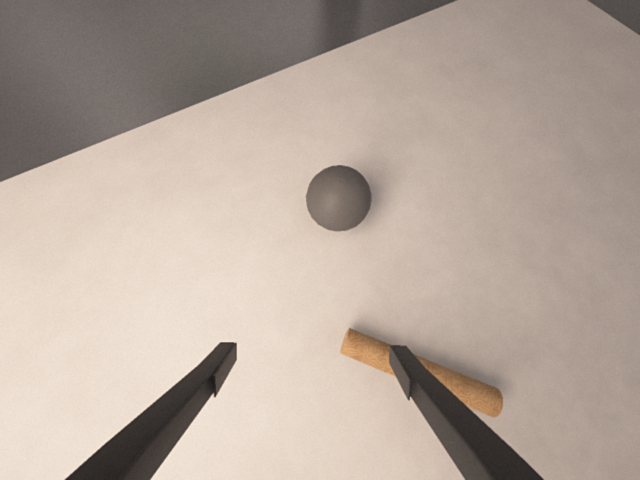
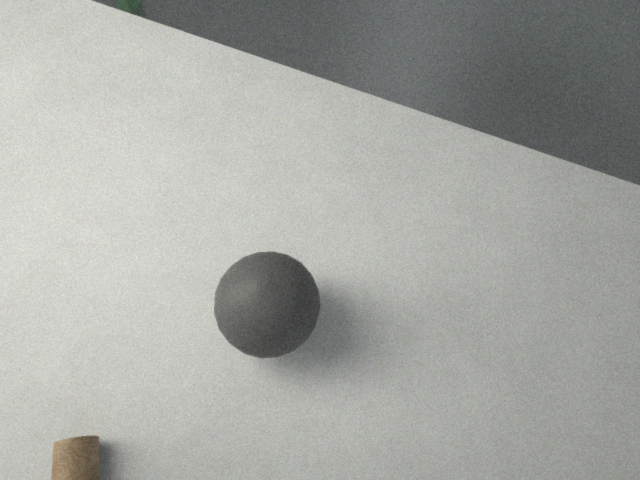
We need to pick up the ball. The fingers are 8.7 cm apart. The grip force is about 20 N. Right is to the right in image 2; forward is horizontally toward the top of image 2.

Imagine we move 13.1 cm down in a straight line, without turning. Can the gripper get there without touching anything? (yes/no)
no
